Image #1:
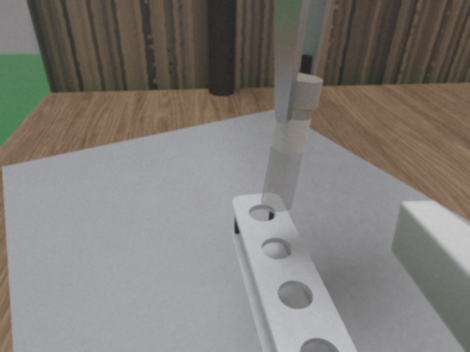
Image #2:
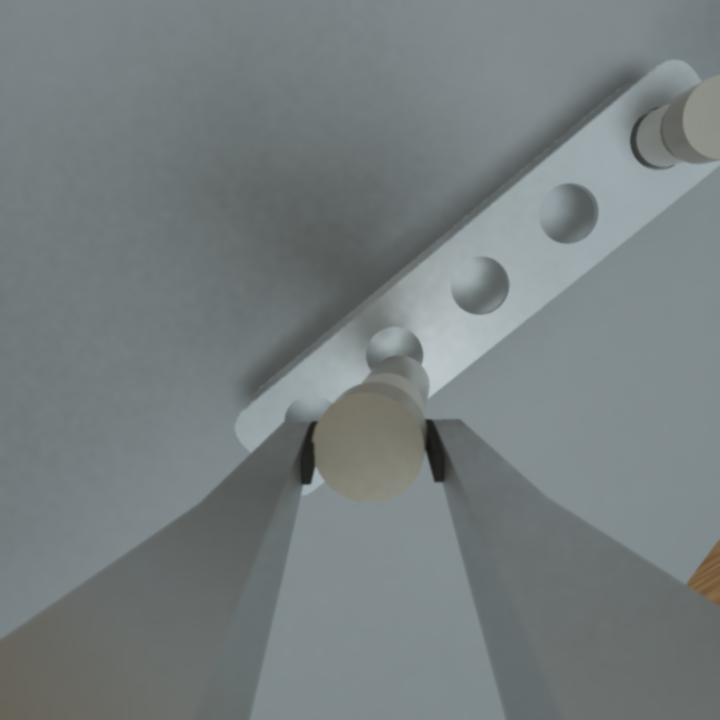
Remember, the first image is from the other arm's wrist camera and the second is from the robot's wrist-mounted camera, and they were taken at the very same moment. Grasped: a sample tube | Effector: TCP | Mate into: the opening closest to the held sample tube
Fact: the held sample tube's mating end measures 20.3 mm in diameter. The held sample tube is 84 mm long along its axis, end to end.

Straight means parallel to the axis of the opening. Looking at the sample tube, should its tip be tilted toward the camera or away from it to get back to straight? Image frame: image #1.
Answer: away
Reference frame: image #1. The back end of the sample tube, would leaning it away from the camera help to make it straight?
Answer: No
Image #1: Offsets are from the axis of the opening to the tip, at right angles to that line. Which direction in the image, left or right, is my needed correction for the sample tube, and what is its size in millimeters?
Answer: Right, 3.6 mm
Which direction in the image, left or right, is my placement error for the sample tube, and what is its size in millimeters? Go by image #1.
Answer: Left, 3.6 mm
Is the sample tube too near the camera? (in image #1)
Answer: No
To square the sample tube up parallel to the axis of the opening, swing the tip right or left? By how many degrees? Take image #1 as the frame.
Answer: Right, 5°
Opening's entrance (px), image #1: (276,248)
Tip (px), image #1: (276,204)
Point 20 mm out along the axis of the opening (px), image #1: (279,226)
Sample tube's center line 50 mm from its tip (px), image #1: (290,133)
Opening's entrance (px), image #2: (394,355)
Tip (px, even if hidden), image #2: (399,385)
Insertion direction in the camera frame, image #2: [0.01, -0.17, 0.98]
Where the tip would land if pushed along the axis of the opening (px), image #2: (394,365)
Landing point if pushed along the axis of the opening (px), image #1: (271,246)
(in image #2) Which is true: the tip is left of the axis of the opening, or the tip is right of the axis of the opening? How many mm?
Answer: Right, 0.1 mm
